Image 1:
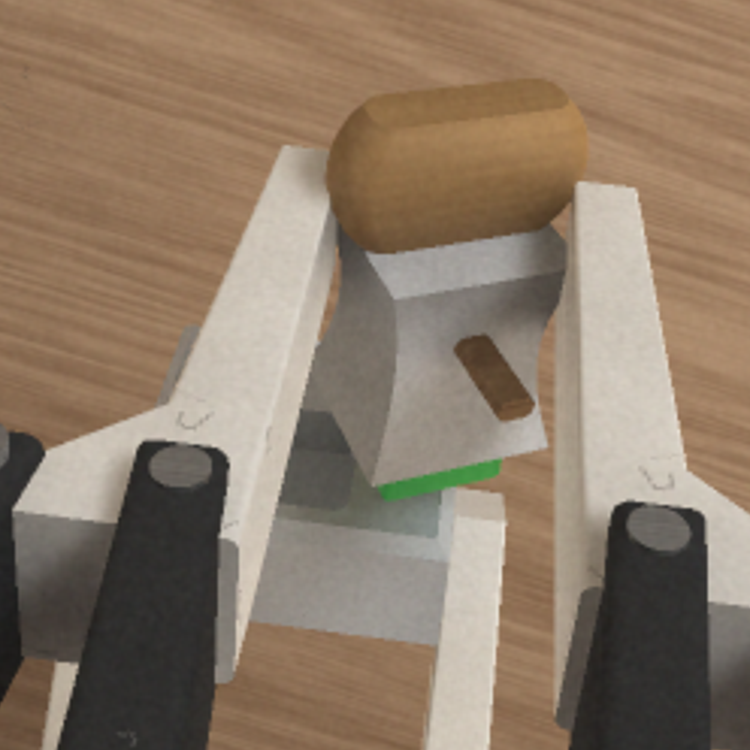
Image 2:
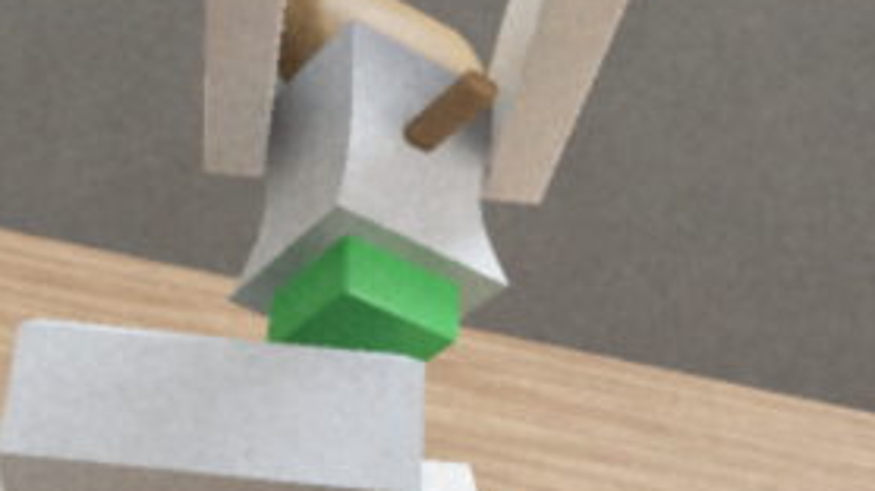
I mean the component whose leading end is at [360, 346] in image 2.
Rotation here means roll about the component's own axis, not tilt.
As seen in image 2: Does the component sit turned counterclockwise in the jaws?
no
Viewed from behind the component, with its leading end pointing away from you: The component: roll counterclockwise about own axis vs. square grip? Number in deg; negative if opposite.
28
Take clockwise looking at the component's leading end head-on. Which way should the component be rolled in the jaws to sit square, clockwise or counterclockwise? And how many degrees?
counterclockwise, 28°
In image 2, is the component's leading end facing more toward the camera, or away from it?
toward
